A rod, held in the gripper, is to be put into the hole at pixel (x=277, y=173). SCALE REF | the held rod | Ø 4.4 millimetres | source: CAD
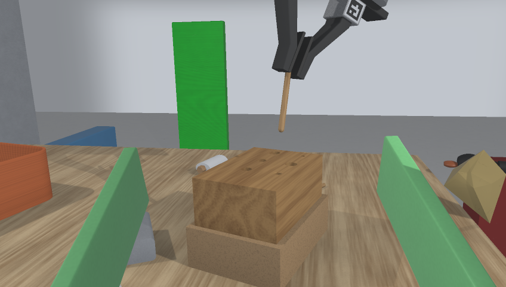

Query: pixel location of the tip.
[280, 132]
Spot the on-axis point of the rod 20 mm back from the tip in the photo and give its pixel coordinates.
[284, 105]
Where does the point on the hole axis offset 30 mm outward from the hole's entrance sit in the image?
[277, 130]
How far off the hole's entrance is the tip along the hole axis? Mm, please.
24.7 mm
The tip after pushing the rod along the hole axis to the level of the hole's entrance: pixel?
[280, 165]
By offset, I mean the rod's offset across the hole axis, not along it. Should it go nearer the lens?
Yes
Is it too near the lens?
No
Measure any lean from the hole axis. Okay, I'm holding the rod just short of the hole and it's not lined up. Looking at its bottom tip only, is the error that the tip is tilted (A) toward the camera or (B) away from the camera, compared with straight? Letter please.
A
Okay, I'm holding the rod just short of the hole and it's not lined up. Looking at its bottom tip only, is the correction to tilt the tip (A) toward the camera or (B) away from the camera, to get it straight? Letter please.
B
